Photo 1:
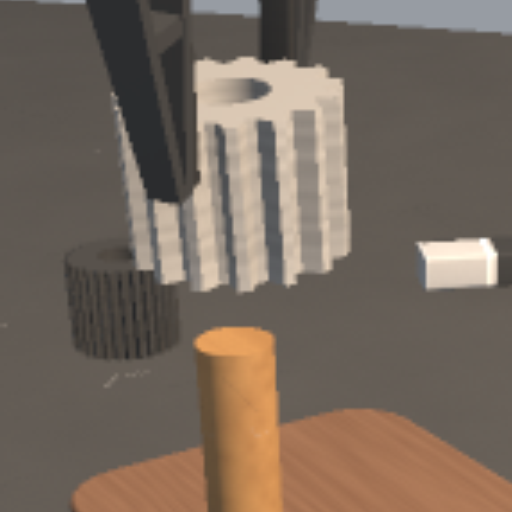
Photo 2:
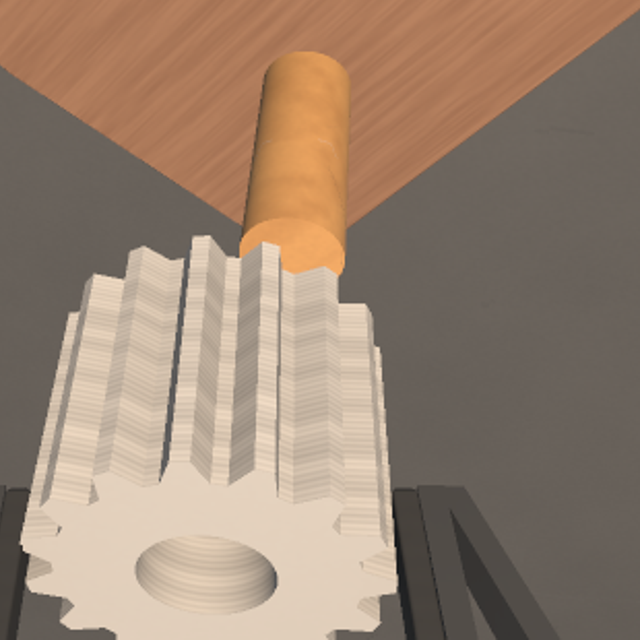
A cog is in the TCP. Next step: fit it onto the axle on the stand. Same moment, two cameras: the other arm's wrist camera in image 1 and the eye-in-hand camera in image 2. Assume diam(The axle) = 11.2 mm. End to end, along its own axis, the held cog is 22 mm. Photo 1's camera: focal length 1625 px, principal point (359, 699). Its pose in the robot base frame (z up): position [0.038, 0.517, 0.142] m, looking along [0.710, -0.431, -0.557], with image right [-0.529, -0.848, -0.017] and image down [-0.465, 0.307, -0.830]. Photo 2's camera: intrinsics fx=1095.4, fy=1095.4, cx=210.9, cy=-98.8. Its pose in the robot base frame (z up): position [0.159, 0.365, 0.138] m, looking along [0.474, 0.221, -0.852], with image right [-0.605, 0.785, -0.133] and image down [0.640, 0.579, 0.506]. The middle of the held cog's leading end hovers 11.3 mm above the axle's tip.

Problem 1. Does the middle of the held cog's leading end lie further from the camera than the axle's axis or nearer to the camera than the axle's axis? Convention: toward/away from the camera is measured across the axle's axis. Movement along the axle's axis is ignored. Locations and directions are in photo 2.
Further
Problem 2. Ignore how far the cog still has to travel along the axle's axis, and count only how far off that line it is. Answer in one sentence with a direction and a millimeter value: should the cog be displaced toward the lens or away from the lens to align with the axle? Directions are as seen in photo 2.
It should be displaced 1.2 mm toward the lens.
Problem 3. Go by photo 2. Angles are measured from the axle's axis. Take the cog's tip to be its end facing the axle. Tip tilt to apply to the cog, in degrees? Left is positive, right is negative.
-4°
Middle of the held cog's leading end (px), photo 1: (241, 248)
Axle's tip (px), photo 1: (234, 341)
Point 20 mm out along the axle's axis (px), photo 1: (225, 198)
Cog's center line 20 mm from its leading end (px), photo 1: (228, 103)
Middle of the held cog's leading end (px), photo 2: (222, 346)
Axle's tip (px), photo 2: (291, 256)
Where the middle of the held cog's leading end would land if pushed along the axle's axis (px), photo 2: (235, 255)
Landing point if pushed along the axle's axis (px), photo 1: (245, 325)
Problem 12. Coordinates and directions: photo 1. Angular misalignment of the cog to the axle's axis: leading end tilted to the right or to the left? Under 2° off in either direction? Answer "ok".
ok
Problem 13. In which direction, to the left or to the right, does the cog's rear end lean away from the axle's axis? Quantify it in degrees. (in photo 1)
Left, 1°
